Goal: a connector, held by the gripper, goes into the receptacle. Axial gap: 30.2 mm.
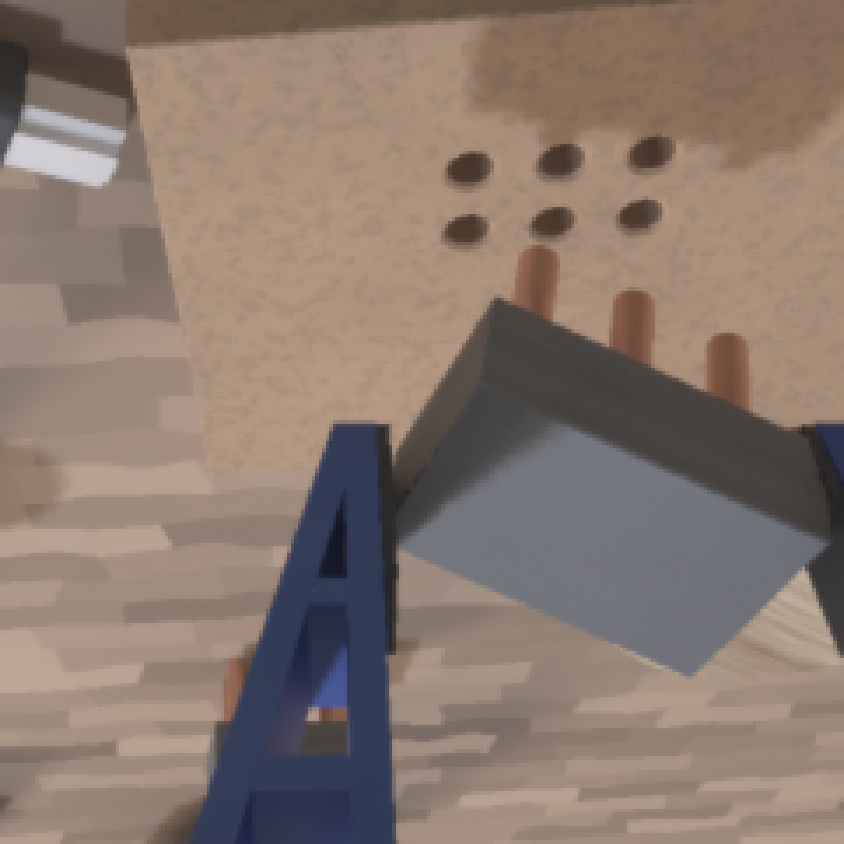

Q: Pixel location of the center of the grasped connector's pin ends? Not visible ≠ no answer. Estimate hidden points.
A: (607, 340)
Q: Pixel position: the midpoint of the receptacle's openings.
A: (558, 195)
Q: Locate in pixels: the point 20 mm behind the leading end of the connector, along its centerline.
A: (598, 457)
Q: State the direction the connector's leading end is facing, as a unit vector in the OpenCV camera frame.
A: [0.22, -0.60, 0.77]
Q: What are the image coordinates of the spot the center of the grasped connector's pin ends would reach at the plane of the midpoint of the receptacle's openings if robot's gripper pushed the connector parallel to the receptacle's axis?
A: (561, 157)
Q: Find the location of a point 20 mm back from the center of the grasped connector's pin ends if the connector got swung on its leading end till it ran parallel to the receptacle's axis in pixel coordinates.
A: (645, 487)
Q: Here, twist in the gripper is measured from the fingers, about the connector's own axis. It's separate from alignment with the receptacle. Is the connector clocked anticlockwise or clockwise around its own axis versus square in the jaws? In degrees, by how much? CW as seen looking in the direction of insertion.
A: 22° clockwise
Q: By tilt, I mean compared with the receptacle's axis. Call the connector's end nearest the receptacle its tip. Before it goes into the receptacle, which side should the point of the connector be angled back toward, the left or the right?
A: It should be angled back toward the left.
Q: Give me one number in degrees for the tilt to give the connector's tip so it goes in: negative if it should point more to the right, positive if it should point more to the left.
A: +11°
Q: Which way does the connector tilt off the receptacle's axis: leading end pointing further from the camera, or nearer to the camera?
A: further
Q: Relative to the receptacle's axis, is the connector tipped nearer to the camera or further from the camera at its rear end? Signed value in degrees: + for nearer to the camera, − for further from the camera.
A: 17
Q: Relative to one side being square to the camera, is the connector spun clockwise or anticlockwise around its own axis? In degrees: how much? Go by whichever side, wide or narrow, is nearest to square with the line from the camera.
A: 25° clockwise
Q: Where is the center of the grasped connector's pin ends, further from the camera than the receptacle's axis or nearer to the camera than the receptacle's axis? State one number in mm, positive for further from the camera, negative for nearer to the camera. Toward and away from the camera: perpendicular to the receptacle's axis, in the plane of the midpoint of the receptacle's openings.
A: -7.1
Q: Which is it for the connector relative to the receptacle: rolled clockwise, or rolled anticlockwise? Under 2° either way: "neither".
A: clockwise
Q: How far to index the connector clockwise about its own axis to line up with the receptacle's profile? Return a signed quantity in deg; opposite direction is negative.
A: -24
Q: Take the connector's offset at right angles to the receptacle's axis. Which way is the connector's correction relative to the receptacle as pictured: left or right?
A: Left
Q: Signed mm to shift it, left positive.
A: 1.5 mm
